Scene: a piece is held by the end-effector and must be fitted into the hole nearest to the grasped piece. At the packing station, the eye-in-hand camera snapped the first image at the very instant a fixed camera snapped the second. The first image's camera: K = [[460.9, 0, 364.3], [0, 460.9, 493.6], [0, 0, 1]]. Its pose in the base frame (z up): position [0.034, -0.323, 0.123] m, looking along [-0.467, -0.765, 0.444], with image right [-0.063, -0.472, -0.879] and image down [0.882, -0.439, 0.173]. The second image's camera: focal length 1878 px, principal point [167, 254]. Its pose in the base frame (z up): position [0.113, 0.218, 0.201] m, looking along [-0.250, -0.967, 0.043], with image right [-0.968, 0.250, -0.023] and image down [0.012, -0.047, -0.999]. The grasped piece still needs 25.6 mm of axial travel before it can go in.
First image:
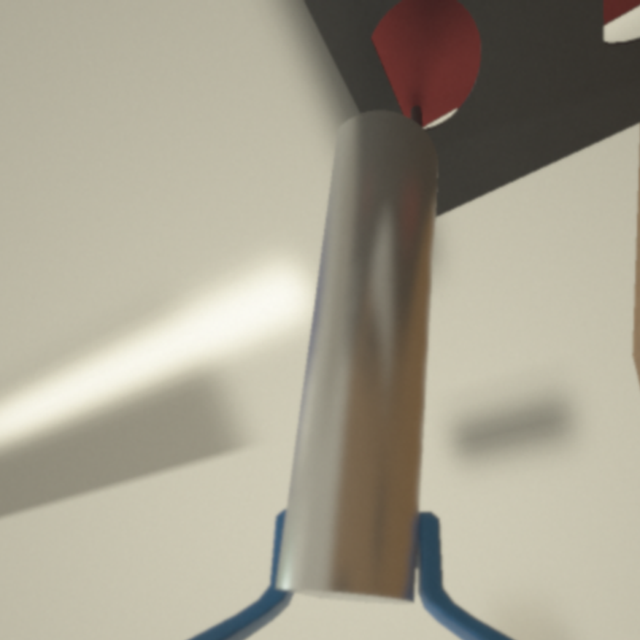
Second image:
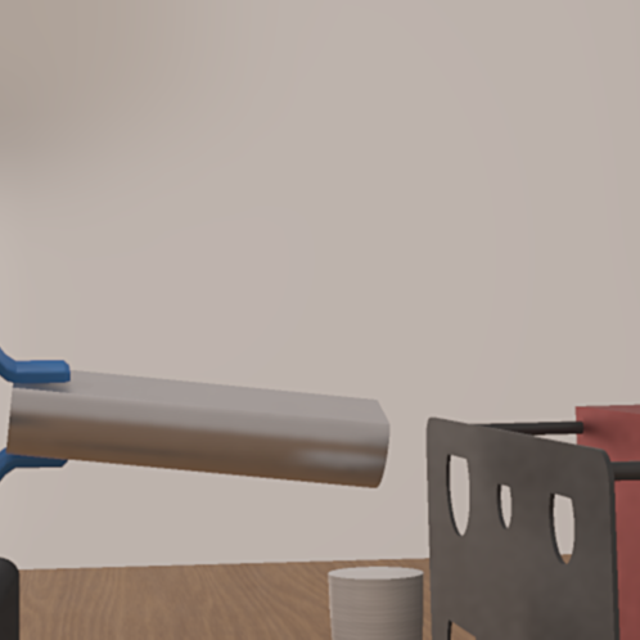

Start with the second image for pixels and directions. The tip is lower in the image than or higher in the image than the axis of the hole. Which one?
higher
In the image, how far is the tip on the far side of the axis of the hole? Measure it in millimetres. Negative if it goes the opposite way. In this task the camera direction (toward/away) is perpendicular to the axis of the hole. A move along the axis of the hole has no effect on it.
2.9
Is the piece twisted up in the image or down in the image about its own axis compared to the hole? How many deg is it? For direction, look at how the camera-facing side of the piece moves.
down, 15°
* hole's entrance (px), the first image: [422, 70]
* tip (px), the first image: [381, 170]
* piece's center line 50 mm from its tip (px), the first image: [367, 311]
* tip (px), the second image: [379, 438]
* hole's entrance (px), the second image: [457, 485]
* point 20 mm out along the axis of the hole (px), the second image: [399, 487]
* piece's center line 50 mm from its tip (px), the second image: [235, 424]
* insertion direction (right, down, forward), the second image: [1.00, -0.02, 0.08]
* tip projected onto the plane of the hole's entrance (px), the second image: [453, 436]
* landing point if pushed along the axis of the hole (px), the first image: [378, 113]
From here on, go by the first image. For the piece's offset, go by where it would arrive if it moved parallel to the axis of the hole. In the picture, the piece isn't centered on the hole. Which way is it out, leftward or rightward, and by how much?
Leftward, 14.1 mm
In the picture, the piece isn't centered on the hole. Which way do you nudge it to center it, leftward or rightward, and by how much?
Rightward, 14.1 mm
